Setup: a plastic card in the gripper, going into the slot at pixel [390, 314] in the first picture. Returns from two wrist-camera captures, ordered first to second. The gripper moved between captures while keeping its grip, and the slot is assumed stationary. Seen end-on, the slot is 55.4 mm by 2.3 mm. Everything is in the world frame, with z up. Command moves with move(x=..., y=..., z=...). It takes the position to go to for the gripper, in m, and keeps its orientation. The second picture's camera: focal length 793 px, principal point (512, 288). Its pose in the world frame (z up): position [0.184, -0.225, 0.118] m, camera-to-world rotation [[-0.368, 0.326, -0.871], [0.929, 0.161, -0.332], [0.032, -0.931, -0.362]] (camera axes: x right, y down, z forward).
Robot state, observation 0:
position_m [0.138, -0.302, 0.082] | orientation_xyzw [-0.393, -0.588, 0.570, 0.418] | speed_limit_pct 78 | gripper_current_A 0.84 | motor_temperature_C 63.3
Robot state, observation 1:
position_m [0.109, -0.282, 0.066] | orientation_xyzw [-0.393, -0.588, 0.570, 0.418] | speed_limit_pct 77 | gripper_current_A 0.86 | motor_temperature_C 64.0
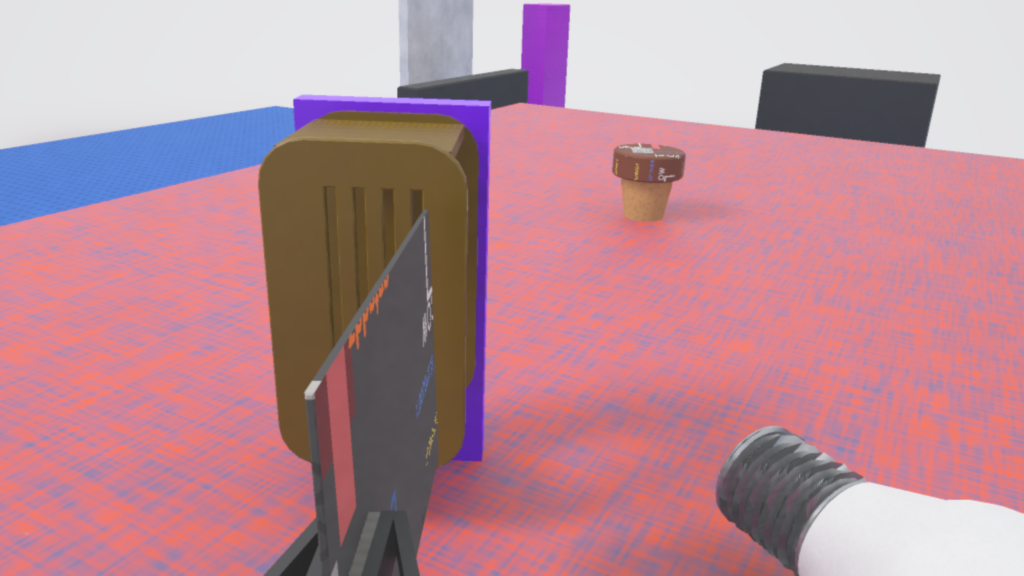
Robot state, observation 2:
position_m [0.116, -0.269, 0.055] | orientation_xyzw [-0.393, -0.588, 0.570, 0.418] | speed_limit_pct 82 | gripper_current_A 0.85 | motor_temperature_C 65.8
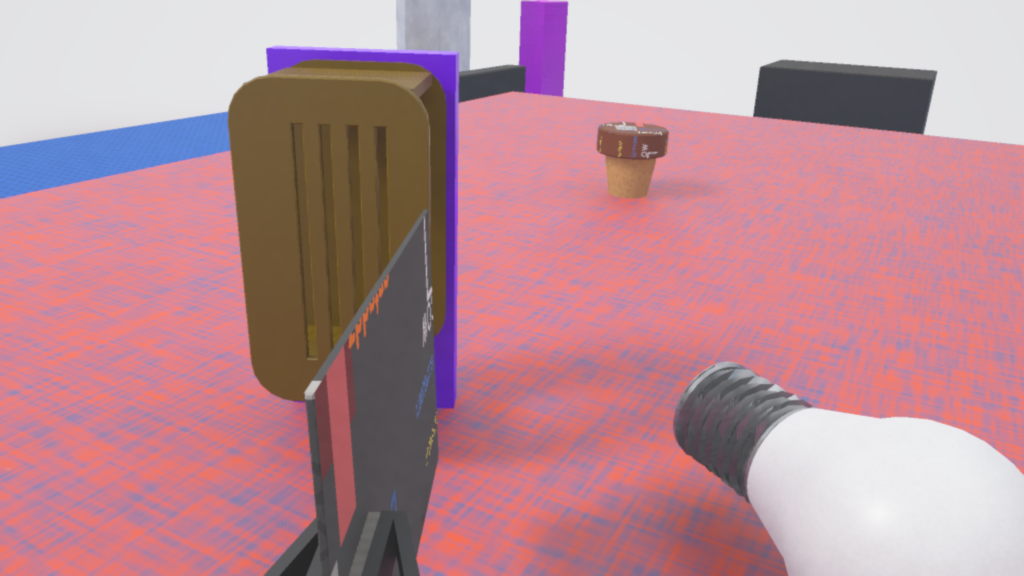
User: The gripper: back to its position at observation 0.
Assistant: move(x=0.138, y=-0.302, z=0.082)
